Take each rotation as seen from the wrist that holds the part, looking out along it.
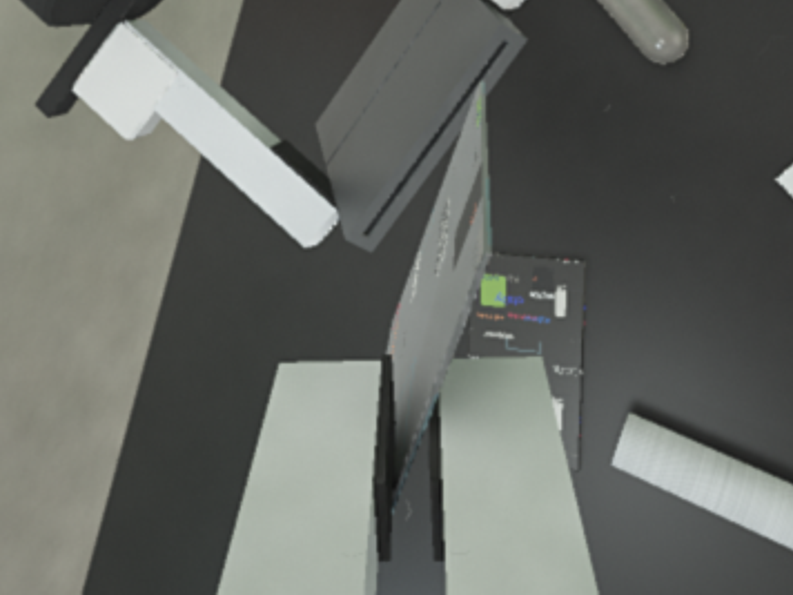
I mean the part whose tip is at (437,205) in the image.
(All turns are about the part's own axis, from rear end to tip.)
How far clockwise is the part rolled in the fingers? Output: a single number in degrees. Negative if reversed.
21

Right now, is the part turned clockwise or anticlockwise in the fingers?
clockwise
